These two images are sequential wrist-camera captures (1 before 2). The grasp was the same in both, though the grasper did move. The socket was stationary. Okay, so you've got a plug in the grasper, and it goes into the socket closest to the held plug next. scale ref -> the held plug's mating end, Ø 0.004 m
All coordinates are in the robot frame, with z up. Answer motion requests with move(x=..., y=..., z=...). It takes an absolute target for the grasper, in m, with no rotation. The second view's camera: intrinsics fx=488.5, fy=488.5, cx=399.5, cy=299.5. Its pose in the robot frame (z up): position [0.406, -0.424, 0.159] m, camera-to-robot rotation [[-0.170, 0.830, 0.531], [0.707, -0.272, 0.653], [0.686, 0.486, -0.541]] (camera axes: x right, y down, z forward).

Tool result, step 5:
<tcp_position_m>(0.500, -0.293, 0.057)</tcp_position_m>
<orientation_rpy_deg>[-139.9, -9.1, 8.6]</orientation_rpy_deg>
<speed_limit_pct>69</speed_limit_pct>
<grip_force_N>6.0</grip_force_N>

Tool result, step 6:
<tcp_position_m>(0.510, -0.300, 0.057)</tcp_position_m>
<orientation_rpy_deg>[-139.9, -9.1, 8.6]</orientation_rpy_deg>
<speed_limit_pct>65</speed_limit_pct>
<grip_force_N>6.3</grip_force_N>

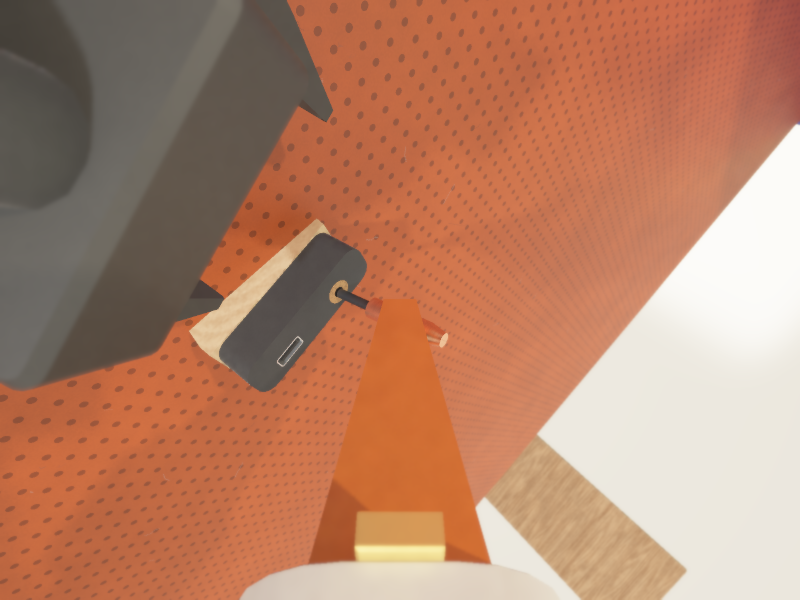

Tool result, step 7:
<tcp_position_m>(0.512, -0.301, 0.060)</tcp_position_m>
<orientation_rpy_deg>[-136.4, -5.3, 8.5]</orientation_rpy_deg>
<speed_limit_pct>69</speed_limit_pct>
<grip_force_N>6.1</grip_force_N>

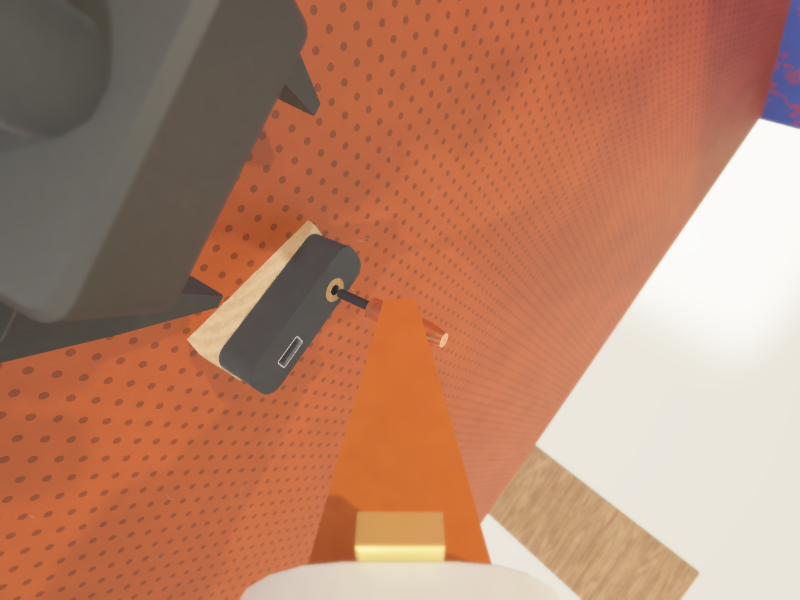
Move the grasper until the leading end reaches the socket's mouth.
move(x=0.512, y=-0.301, z=0.058)
